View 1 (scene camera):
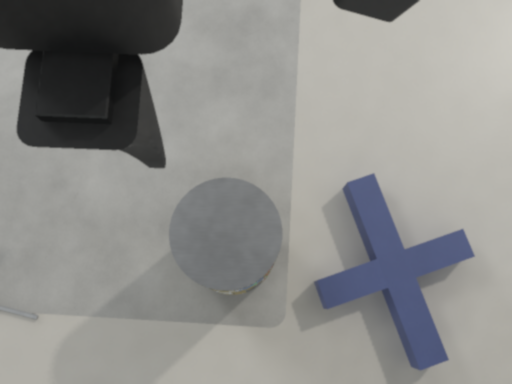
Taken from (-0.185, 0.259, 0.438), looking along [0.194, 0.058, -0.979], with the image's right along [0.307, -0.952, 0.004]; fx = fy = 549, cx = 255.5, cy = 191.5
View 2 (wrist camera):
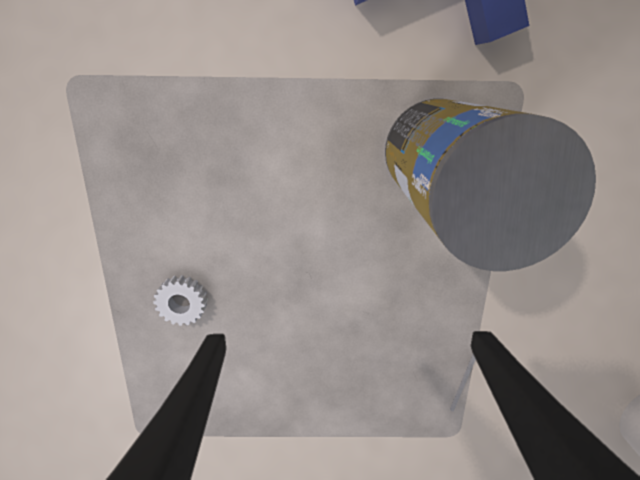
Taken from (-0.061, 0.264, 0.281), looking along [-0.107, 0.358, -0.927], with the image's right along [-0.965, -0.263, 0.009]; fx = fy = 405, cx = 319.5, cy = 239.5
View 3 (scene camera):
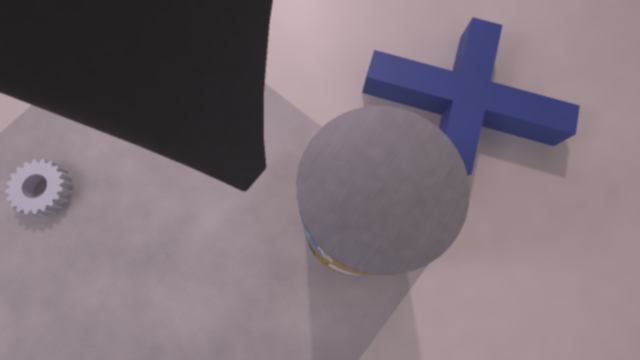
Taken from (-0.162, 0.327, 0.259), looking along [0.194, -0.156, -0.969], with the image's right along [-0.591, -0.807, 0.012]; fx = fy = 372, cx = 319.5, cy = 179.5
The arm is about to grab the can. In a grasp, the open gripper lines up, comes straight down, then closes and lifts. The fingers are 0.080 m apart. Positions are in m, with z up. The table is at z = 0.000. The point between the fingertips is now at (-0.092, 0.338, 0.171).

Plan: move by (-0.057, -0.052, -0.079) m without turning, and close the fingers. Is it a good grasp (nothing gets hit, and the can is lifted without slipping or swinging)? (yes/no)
yes

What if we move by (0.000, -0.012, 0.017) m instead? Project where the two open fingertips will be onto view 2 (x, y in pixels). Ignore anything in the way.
(220, 346) and (510, 343)

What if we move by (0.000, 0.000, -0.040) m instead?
(245, 283) and (437, 281)

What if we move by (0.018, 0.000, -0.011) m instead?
(180, 311) and (411, 308)

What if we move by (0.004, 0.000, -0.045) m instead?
(238, 276) and (425, 274)

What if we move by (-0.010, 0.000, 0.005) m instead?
(252, 358) and (505, 356)

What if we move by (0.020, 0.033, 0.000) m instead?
(151, 406) and (380, 403)
